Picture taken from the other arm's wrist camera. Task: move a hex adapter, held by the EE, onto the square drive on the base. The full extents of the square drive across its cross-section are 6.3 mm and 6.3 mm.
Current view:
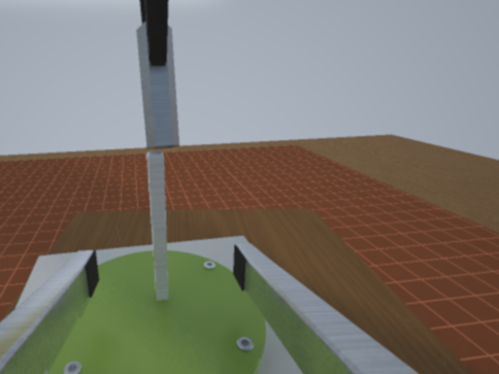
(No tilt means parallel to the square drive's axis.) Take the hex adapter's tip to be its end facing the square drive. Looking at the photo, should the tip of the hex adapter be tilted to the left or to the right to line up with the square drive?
To the left.

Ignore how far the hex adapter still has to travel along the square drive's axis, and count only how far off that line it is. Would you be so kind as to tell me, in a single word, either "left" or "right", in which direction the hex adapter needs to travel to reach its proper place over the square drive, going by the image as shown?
left

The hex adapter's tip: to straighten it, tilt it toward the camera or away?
Away, by 17°.

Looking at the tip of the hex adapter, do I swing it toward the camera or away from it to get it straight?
Away

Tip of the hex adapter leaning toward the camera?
Yes
